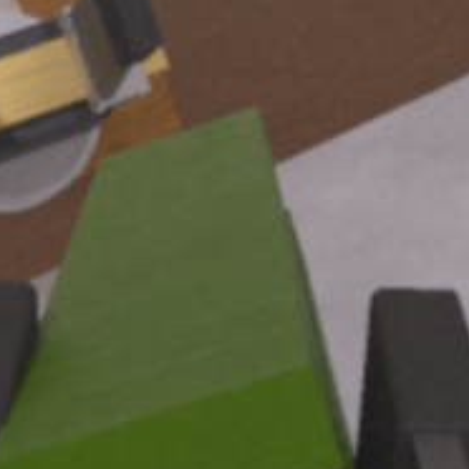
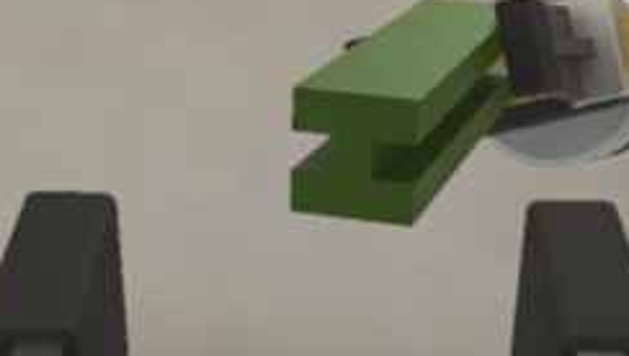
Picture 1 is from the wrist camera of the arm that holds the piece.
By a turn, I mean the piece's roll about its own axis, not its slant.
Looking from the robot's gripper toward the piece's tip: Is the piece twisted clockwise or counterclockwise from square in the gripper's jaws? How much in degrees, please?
Counterclockwise, 20°
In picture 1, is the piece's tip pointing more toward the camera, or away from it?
Away
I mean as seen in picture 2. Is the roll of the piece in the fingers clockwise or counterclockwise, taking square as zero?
Clockwise
